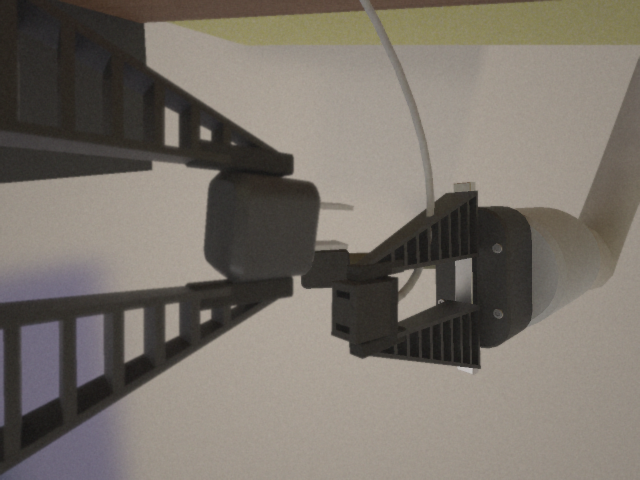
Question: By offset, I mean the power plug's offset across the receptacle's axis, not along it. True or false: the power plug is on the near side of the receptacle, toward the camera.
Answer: True
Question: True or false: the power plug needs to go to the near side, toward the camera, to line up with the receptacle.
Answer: False
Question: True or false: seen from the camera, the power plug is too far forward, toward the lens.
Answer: True
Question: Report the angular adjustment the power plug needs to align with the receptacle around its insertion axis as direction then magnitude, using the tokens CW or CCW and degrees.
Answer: CCW 11
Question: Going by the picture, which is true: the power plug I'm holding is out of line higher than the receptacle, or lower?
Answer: higher
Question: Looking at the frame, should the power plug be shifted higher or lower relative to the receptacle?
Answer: Lower
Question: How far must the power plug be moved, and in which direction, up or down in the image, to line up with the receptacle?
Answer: 29.9 mm down
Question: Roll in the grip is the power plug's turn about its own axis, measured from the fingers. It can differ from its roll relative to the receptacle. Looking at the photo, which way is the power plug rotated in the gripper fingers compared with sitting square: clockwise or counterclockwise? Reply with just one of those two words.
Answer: clockwise
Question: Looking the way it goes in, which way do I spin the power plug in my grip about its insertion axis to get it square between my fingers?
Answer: Counterclockwise
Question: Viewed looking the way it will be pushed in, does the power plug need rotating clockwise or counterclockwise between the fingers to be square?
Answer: counterclockwise
